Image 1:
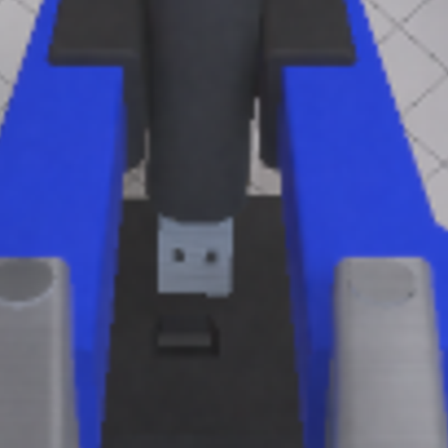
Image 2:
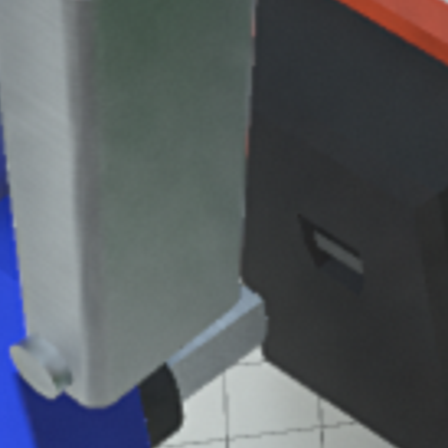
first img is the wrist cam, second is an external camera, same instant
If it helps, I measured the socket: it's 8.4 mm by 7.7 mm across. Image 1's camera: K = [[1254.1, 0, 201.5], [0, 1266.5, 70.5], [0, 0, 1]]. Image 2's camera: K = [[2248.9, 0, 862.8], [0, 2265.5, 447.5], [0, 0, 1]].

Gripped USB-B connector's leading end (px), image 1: (193, 273)
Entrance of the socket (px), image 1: (185, 335)
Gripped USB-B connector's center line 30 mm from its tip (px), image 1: (202, 48)
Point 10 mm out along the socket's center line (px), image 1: (184, 268)
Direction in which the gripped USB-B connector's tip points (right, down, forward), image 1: [-0.03, 0.84, 0.54]
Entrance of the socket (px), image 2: (333, 257)
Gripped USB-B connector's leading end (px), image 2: (239, 303)
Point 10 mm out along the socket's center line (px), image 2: (262, 318)
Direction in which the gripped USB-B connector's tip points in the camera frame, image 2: [0.61, -0.58, 0.55]
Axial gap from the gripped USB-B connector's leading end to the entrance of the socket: 11 mm
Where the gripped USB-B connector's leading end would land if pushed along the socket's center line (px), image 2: (321, 235)
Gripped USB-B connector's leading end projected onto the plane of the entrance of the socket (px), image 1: (194, 349)
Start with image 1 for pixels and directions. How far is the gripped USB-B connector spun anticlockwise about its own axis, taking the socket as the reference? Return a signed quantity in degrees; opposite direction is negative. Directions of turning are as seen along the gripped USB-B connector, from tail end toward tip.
-1
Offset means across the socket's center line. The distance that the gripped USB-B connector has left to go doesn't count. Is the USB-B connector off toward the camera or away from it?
toward
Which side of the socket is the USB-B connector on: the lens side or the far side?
the lens side
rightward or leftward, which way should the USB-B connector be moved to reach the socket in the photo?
leftward
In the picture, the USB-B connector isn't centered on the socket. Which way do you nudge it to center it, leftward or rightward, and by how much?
Leftward, 1 mm
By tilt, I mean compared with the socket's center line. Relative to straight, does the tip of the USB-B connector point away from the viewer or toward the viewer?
away
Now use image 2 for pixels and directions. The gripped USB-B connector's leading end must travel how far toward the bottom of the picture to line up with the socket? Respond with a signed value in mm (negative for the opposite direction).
2
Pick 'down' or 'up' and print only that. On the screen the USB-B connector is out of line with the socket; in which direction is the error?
up
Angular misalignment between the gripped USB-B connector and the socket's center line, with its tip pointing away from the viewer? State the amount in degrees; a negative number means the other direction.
2
